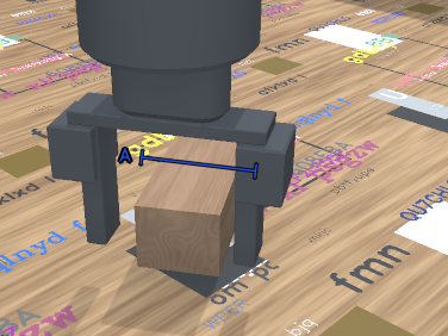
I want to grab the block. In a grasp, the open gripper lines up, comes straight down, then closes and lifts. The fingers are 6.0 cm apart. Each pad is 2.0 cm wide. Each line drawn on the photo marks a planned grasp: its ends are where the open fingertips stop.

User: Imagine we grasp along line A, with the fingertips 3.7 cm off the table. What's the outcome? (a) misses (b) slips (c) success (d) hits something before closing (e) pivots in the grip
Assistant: a
